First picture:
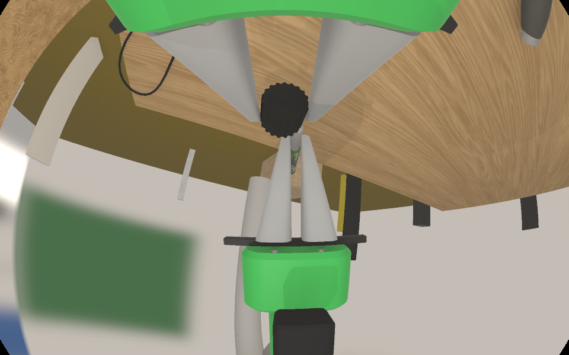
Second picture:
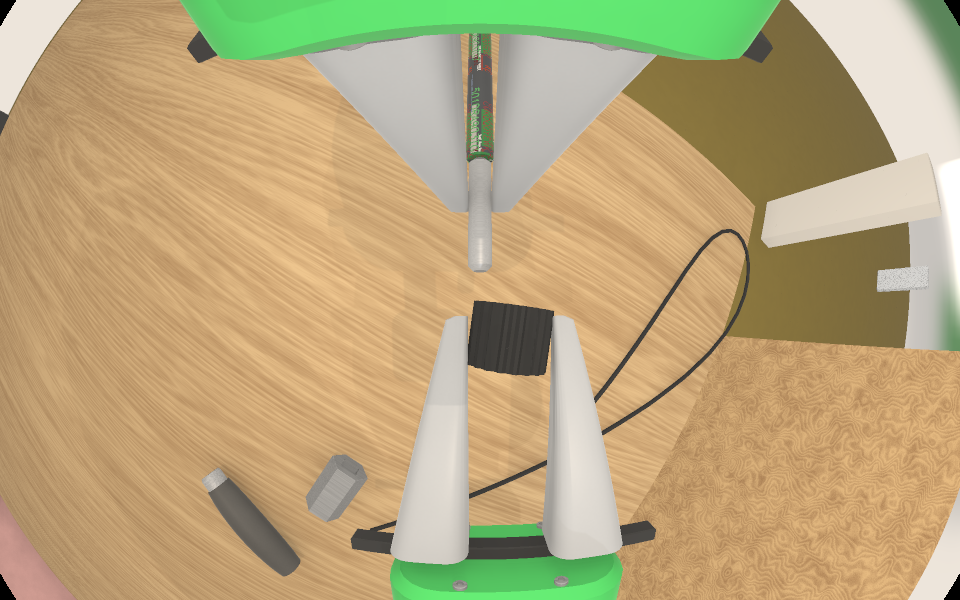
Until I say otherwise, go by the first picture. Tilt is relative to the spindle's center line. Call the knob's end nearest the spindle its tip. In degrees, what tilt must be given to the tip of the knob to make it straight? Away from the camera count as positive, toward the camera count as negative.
+5°

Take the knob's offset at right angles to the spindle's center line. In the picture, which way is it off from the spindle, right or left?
left

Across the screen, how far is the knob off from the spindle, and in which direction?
11.8 mm to the left

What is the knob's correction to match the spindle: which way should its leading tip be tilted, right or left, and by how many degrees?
Right, 7 degrees

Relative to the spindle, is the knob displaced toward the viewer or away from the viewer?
Toward the viewer
